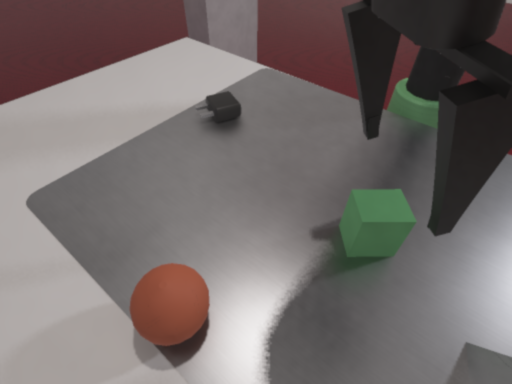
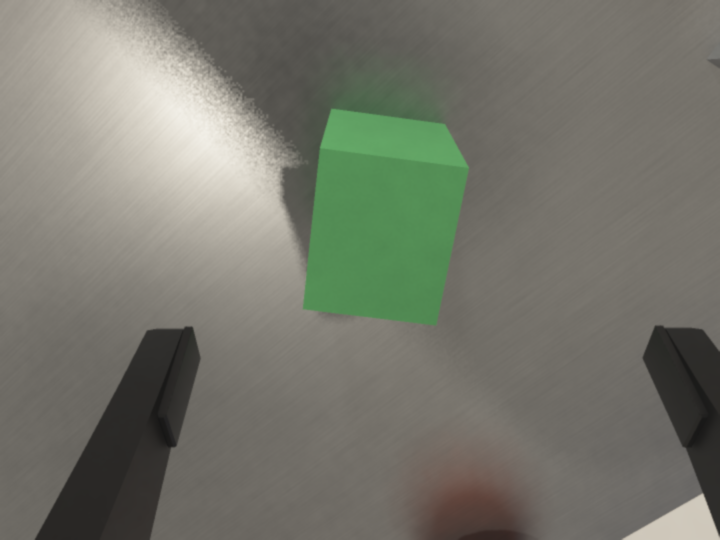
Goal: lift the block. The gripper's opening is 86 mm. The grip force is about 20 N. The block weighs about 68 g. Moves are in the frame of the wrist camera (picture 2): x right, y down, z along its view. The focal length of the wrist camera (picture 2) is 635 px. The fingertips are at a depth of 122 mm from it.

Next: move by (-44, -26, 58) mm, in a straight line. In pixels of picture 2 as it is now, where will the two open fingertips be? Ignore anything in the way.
(96, 228) and (399, 227)

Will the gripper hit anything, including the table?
Yes
